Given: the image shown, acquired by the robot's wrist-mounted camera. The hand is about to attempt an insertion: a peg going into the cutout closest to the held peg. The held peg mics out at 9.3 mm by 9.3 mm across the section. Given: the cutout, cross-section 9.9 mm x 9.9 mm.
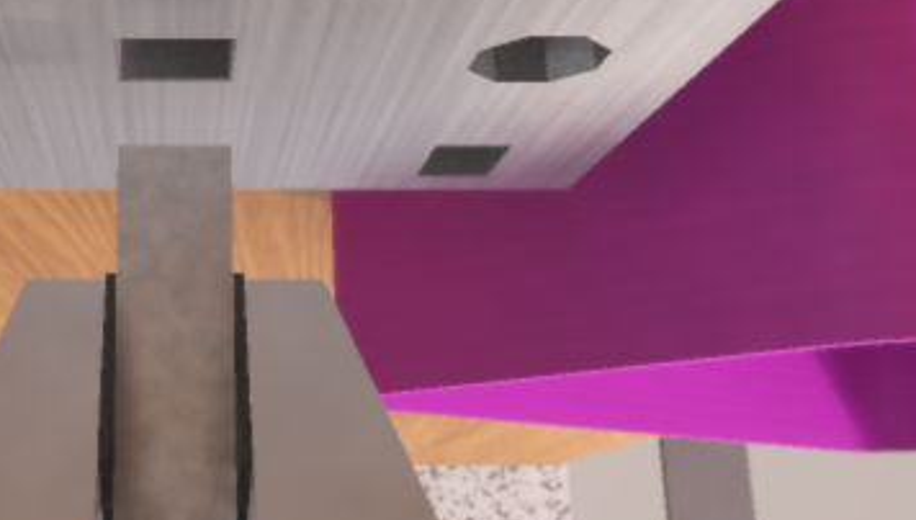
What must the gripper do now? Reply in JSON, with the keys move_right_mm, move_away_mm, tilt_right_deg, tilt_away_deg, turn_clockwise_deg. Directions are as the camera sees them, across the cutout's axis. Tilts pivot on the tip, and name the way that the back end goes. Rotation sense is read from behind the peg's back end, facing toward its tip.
{"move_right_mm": 0.0, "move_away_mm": 0.1, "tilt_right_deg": 0, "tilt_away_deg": 0, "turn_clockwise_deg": 0}

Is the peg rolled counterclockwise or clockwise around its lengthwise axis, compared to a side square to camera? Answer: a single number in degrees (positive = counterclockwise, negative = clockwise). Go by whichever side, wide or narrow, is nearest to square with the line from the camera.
0

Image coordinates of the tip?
(174, 161)

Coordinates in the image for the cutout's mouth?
(174, 60)

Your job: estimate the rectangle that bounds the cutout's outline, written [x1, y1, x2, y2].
[115, 39, 233, 79]

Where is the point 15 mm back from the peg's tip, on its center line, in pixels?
(174, 338)

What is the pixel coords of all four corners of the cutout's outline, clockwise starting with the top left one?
(115, 39), (233, 39), (229, 79), (120, 79)

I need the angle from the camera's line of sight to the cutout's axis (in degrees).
69°

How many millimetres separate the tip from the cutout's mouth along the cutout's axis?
9.2 mm

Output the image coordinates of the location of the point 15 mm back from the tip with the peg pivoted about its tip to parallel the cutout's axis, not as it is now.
(174, 338)

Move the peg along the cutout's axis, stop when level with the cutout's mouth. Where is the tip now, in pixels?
(174, 60)
